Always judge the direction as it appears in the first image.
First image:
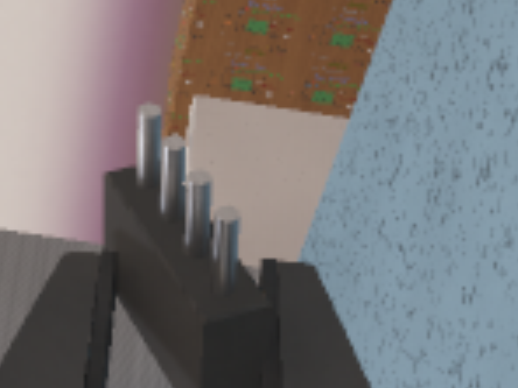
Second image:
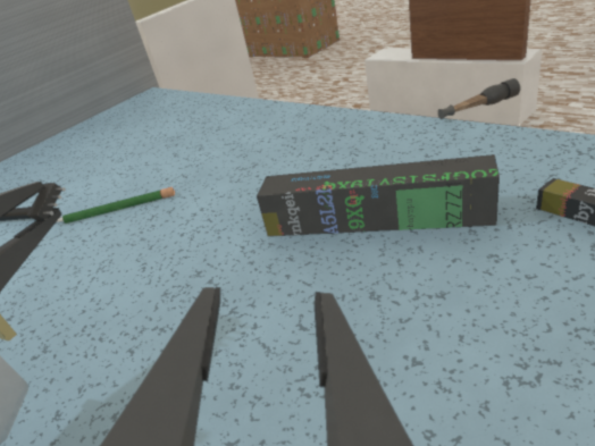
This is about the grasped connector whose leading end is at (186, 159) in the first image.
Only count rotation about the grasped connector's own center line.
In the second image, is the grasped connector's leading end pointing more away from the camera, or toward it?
toward
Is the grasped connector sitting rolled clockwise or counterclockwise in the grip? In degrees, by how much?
counterclockwise, 26 deg
